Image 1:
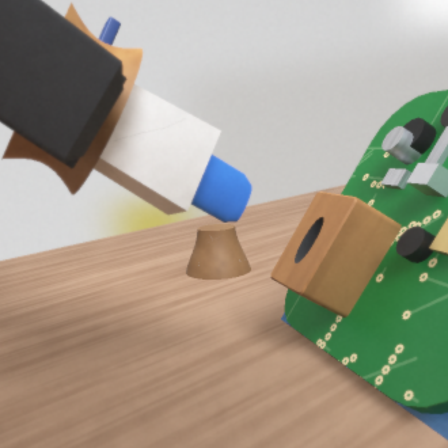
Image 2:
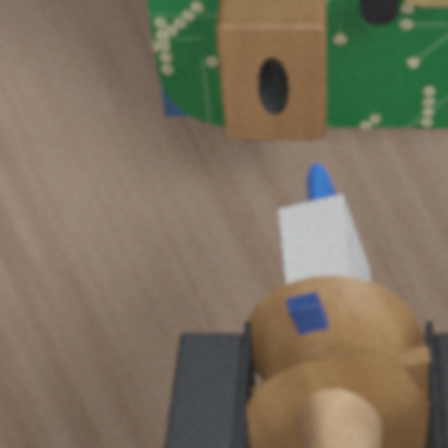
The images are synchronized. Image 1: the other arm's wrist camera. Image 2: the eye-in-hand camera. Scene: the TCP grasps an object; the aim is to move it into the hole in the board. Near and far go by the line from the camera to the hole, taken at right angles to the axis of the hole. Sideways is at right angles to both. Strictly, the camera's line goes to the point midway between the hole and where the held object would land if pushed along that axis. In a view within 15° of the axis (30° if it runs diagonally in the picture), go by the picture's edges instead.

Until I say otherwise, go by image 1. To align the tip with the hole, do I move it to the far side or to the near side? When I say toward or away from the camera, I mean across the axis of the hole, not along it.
Far side
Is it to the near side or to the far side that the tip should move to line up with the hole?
Far side
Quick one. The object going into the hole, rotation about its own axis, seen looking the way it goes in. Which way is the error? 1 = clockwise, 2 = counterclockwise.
2
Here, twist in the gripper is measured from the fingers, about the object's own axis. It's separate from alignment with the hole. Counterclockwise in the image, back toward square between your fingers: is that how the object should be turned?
No
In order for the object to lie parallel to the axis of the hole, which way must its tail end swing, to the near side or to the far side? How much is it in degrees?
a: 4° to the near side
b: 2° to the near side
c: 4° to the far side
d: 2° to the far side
c
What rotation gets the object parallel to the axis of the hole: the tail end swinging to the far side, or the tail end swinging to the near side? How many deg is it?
Far side, 4°
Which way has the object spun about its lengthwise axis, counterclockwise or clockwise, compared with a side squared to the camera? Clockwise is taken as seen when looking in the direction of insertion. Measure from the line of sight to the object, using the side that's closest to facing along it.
Counterclockwise
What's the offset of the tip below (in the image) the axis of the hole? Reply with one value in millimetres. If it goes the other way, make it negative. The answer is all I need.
0.1
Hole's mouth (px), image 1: [308, 240]
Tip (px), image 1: [243, 203]
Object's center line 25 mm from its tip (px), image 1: [126, 135]
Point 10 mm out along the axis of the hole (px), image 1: [271, 218]
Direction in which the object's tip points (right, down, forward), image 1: [0.85, 0.38, 0.37]
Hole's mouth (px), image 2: [273, 86]
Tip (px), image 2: [321, 182]
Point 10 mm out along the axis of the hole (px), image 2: [270, 131]
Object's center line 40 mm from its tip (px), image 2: [339, 419]
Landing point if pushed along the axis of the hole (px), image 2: [322, 90]
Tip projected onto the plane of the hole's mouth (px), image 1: [325, 249]
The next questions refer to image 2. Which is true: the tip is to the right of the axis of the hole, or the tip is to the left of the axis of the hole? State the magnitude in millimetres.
Right, 7.4 mm
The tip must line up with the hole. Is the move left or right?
Left
